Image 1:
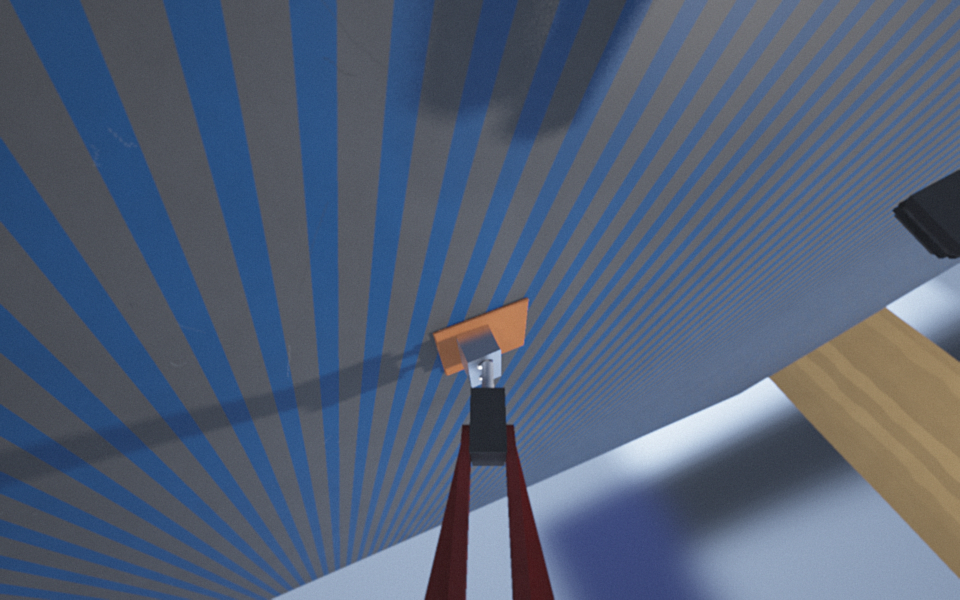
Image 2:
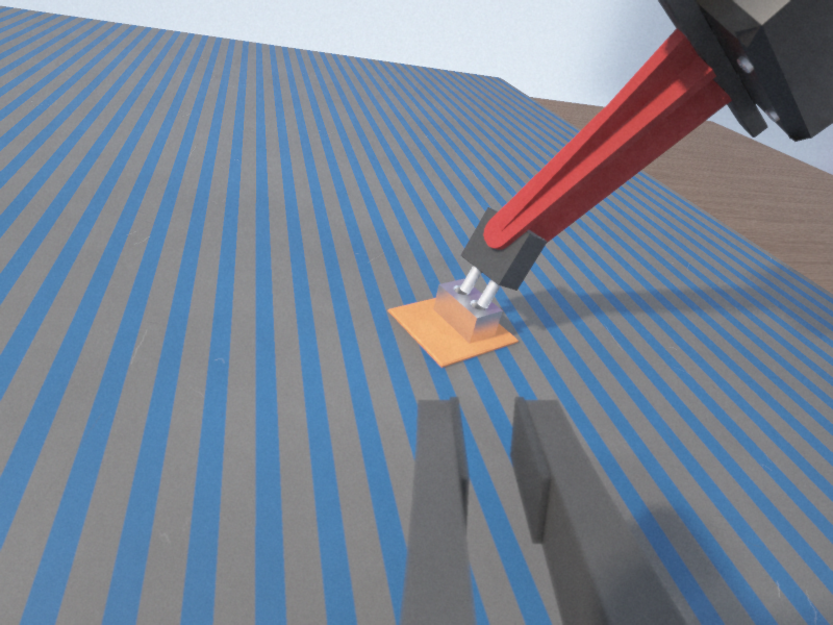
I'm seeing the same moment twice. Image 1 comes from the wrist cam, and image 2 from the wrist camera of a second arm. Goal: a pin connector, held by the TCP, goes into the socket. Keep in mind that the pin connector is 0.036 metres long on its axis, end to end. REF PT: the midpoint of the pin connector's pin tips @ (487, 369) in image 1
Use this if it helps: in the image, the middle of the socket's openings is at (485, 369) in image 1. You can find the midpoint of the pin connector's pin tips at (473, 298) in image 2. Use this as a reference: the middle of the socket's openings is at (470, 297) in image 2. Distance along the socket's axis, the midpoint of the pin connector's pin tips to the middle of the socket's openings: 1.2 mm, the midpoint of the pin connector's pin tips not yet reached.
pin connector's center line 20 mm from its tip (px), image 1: (487, 417)
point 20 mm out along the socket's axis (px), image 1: (505, 412)
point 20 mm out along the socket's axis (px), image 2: (481, 256)
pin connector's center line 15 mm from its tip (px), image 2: (491, 267)
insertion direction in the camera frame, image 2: [-0.17, 0.81, 0.56]
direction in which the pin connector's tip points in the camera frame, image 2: [-0.47, 0.83, 0.30]
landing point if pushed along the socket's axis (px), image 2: (472, 300)
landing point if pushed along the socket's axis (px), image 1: (486, 367)
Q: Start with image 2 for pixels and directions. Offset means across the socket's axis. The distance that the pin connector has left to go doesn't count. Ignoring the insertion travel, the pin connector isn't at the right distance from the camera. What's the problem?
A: It's too close to the camera.
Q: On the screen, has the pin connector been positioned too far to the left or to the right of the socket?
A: It has been positioned too far to the right.
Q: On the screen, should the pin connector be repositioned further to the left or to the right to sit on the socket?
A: It should be repositioned further to the left.
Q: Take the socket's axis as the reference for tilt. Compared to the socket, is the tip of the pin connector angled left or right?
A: Left.
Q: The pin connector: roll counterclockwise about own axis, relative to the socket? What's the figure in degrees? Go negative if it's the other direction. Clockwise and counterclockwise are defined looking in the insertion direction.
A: -1.5
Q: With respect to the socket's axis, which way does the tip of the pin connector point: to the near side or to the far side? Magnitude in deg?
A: 17.8° to the near side
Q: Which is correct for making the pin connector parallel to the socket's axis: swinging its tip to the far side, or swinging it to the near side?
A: far side
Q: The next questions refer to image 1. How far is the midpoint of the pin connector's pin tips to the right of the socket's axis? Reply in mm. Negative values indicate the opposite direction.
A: 0.8
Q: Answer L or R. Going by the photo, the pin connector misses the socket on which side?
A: R
